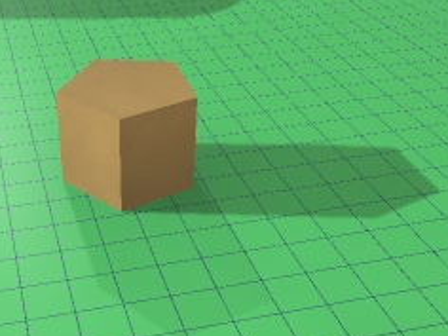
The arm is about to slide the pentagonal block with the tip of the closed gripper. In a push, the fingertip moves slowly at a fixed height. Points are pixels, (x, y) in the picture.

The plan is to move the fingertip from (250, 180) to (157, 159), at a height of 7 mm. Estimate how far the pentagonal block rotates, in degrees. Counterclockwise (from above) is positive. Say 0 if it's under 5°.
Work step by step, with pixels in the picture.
In the picture, it goes mostly left.
The center of mass is at (128, 130). Projected to the push's height, it's at (129, 153).
The push's line passes through the center of mass.
Pushing left, through the center of mass, slides it with almost no turn.
Answer: 0
